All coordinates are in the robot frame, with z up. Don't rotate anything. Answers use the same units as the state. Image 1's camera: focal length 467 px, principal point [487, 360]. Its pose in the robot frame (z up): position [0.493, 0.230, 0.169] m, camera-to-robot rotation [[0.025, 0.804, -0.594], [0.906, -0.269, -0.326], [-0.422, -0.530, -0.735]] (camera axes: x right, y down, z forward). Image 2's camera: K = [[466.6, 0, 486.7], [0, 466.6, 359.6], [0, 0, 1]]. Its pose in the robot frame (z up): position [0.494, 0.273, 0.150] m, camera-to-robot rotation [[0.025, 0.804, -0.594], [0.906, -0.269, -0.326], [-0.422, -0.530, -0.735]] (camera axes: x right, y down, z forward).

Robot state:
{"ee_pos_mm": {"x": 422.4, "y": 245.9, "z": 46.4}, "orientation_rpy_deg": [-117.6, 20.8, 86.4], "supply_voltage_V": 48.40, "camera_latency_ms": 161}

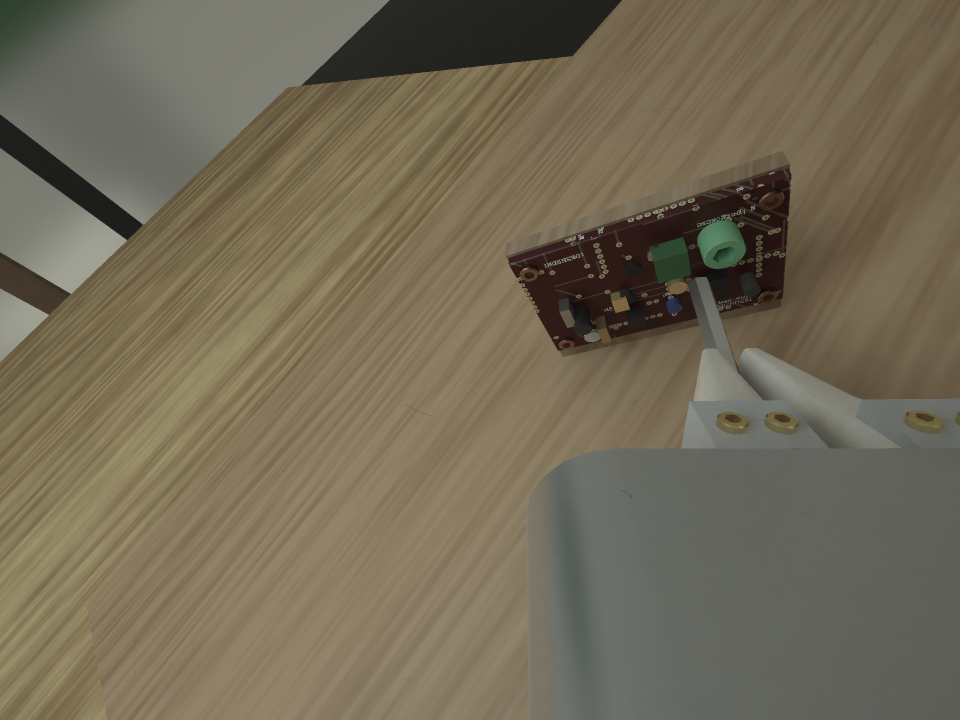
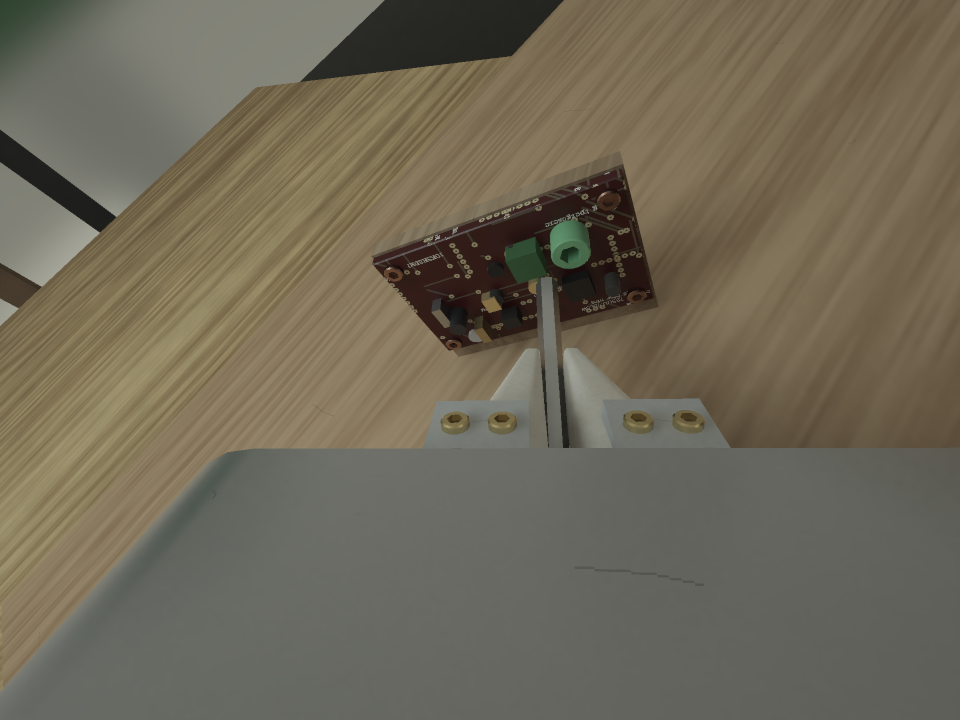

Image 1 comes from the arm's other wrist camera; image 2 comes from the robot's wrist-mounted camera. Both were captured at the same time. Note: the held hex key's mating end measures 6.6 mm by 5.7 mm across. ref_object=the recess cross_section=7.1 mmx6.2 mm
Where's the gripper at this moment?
{"x": 422.4, "y": 245.9, "z": 46.4}
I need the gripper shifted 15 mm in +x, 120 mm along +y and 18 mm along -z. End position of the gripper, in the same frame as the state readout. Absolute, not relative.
{"x": 437.4, "y": 365.9, "z": 28.4}
